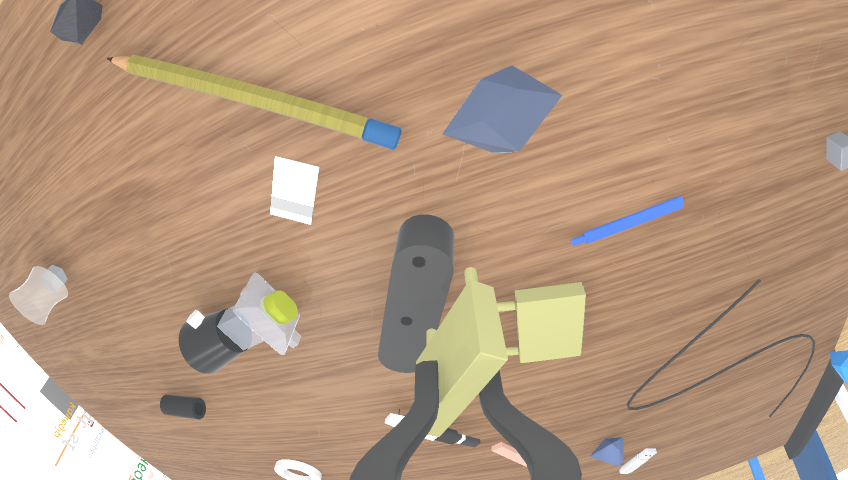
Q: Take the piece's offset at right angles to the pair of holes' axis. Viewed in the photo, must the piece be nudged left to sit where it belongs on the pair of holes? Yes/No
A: Yes
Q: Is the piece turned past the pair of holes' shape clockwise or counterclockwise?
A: clockwise
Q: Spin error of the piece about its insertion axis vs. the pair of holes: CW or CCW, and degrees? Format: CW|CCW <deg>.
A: CW 14
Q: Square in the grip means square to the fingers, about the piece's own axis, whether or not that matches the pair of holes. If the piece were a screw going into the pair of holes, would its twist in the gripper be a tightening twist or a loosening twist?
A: It would be a tightening twist of 30 degrees.
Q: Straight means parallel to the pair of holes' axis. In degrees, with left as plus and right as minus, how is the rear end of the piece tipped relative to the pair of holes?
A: -4°
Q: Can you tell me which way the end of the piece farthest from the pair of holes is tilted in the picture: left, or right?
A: Right
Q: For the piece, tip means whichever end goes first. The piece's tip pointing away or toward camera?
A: away
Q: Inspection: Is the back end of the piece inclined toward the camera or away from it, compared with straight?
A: The back end is inclined 2° toward the camera.
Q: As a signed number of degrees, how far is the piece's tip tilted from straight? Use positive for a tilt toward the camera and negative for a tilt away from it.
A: -2°
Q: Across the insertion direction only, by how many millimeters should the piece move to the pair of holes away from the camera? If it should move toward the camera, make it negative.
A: +6.4 mm
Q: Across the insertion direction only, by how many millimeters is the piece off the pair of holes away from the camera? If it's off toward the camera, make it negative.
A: -6.4 mm
